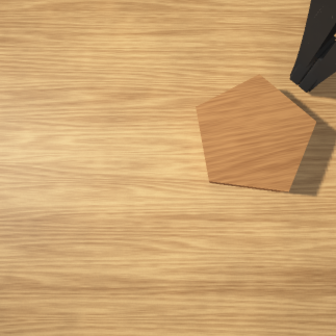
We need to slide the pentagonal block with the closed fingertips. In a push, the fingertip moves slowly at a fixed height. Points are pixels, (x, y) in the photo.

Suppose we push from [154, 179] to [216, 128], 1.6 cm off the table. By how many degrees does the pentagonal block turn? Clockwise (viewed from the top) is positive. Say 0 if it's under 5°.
16
